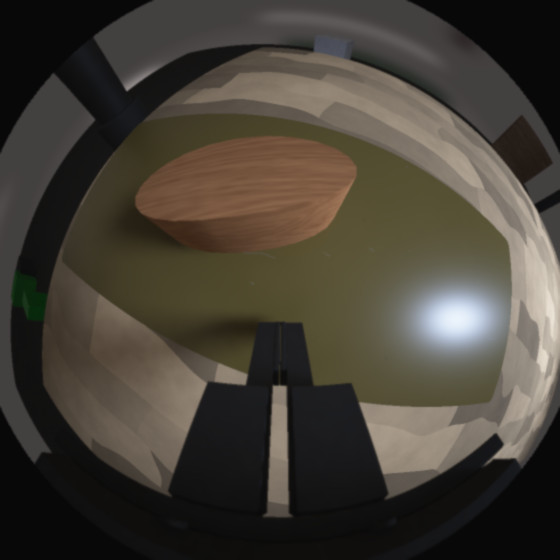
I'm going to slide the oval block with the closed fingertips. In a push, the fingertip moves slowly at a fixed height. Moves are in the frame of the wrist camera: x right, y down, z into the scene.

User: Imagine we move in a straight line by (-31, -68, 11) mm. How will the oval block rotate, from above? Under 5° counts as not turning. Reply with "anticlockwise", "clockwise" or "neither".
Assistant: clockwise
